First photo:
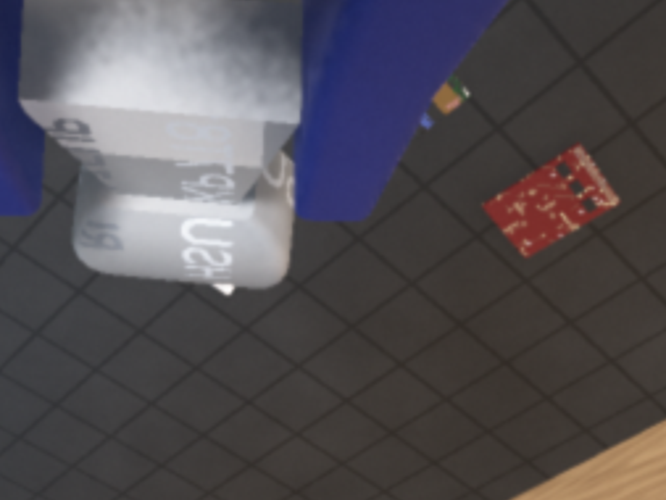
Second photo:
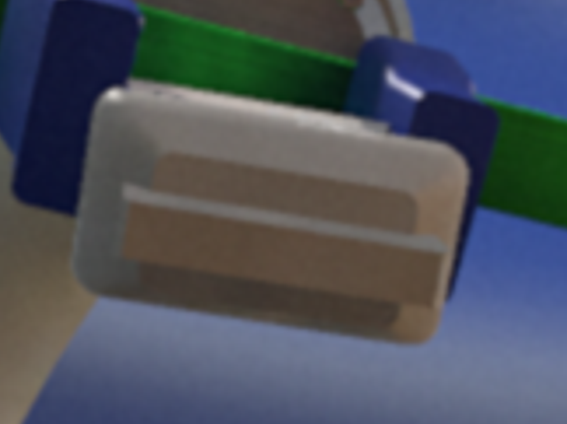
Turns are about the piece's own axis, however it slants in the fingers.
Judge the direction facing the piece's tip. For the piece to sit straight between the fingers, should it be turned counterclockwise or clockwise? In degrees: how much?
5 degrees clockwise
